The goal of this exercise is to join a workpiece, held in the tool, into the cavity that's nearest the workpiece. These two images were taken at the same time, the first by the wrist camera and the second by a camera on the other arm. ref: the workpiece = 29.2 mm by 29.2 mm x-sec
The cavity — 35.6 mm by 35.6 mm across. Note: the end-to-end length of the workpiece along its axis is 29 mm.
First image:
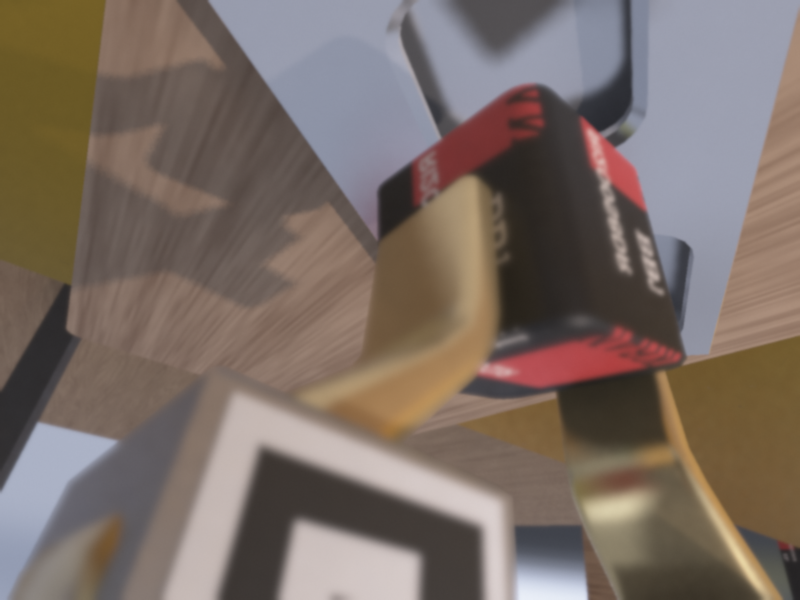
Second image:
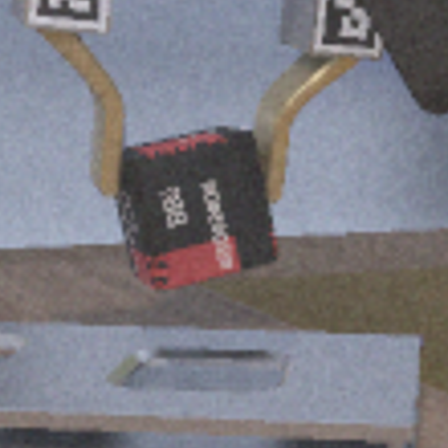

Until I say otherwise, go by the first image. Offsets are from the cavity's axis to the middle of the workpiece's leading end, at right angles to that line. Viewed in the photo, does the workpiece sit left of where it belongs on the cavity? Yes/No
Yes
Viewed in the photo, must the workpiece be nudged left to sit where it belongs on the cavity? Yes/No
No
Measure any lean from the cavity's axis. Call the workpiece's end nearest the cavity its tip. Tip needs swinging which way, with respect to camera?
Away from the camera.
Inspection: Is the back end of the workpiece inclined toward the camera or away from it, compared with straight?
The back end is inclined 10.5° away from the camera.
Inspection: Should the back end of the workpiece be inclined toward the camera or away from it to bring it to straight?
The back end should be inclined 10.5° toward the camera.
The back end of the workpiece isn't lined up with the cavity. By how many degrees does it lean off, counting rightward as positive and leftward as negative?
+6.4°
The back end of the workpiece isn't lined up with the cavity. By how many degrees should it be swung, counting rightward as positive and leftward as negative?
-6.4°
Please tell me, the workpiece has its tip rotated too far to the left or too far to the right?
Too far to the left.
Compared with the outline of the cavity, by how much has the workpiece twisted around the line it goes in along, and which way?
Anticlockwise, 24.6°.
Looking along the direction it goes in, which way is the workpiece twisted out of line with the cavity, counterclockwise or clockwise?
It's twisted 24.6° counterclockwise out of line.
